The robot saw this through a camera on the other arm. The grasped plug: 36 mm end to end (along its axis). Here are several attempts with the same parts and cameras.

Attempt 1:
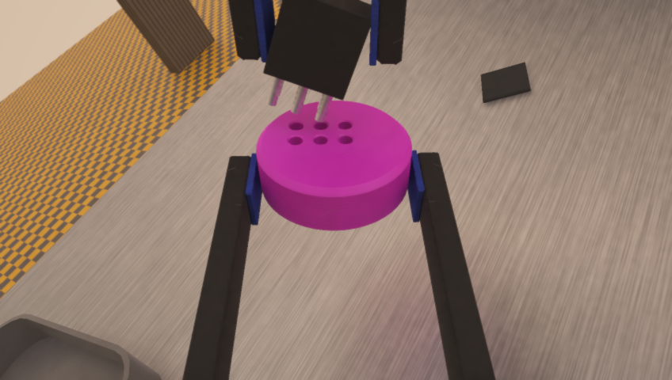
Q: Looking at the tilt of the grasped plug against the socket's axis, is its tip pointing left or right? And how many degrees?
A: 20 degrees left

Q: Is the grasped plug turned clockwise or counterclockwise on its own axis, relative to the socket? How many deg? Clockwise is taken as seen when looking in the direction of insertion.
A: 6 degrees clockwise

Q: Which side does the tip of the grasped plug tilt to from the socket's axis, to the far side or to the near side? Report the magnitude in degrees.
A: 6 degrees to the near side

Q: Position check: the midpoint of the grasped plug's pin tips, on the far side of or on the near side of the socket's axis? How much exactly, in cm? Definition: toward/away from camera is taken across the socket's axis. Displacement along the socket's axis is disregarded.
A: 0.5 cm to the far side

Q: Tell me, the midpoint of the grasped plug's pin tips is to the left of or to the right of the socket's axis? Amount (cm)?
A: 0.7 cm left

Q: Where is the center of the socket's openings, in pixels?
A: (320, 132)

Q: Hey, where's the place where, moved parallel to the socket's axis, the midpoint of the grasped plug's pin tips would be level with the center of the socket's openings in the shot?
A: (298, 124)

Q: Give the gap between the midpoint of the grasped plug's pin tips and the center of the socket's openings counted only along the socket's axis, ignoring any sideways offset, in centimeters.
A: 0.7

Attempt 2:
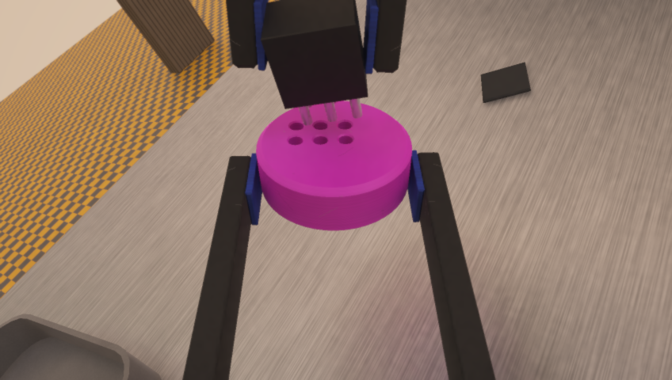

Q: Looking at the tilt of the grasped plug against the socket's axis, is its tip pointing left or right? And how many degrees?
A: 10 degrees right

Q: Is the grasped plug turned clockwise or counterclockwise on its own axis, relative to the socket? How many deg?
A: 1 degree clockwise

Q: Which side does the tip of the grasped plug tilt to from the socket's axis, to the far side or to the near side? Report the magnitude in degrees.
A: 10 degrees to the far side

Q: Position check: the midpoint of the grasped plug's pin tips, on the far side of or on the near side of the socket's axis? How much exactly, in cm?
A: 0.3 cm to the far side

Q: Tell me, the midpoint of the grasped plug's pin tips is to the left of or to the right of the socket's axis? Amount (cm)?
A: 0.4 cm right

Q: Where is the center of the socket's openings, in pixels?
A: (320, 132)

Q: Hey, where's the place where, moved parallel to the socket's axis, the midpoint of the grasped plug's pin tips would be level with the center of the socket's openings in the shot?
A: (332, 125)

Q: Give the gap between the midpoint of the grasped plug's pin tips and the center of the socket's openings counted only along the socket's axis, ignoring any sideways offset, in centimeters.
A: 0.6

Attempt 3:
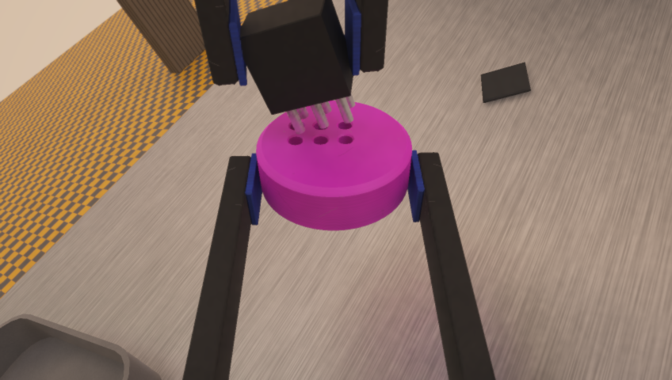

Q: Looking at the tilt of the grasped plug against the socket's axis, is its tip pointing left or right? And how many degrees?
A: 18 degrees right

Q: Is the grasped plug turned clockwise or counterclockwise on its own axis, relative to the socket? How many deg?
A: 6 degrees clockwise

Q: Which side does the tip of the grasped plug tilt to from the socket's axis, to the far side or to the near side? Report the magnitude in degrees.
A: 1 degree to the near side

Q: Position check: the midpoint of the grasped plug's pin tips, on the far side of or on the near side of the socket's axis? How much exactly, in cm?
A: 0.0 cm

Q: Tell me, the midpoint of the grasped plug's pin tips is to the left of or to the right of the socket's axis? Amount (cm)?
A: 0.2 cm right

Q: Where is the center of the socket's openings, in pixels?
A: (320, 132)

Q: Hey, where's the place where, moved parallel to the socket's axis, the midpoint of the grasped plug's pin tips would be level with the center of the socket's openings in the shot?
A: (326, 132)

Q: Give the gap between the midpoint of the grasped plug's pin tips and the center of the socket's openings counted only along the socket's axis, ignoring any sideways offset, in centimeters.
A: 0.6

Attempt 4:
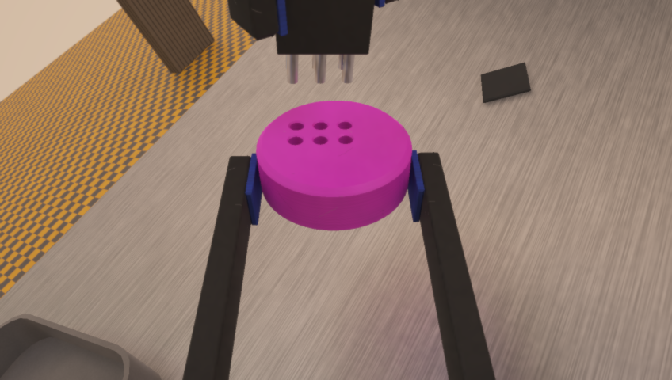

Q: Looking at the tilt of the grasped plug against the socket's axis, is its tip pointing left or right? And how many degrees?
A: 4 degrees left

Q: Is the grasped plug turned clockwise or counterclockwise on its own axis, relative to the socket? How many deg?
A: 6 degrees counterclockwise

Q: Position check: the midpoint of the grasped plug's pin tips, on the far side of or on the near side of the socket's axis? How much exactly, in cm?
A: 0.0 cm

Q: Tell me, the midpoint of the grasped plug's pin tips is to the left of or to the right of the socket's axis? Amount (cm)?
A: 0.0 cm

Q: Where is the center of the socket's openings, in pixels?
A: (320, 132)

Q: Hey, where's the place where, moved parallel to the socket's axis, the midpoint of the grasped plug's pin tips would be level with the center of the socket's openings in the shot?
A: (320, 131)

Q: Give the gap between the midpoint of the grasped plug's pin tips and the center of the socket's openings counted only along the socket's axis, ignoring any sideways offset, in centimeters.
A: 2.1

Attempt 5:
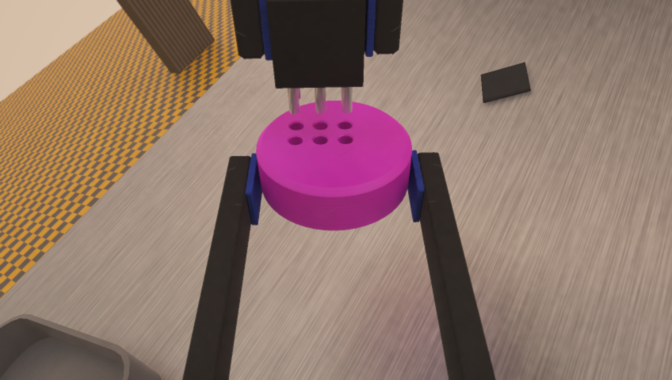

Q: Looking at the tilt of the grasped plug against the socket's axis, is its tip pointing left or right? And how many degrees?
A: 0 degrees

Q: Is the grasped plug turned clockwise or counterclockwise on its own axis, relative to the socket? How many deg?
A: 0 degrees

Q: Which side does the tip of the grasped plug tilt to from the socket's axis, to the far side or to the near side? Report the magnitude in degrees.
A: 0 degrees

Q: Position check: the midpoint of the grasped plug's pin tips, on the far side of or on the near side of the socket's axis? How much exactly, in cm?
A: 0.0 cm

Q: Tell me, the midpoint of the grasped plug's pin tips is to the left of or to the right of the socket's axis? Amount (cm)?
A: 0.0 cm

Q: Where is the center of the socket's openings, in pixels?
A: (320, 132)

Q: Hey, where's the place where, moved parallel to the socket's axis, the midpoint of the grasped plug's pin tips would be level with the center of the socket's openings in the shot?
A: (322, 132)

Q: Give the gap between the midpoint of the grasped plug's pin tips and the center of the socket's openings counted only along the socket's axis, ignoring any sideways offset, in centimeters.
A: 1.1

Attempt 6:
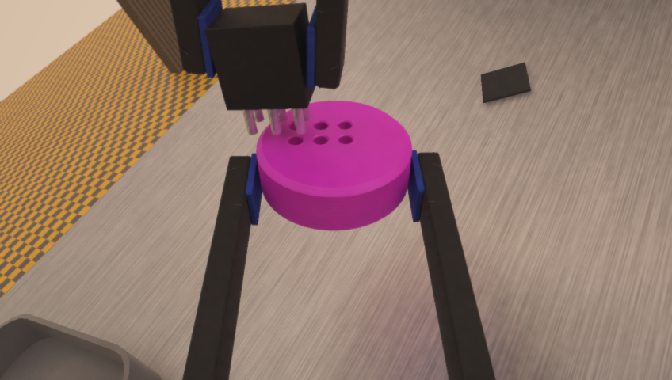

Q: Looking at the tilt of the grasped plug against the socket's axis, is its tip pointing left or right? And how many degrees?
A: 5 degrees right

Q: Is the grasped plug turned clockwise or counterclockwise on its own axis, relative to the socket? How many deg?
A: 9 degrees clockwise

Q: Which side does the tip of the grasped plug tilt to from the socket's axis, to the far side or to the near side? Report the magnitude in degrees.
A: 4 degrees to the near side

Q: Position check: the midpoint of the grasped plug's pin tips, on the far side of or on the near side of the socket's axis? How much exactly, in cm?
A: 0.2 cm to the far side

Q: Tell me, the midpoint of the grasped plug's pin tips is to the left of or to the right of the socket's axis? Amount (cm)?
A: 1.3 cm left

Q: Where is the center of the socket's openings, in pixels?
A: (320, 132)

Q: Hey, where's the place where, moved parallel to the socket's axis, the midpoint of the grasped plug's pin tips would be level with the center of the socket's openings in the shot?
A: (280, 131)

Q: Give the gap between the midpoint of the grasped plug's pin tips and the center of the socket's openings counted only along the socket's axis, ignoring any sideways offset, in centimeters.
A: 0.2
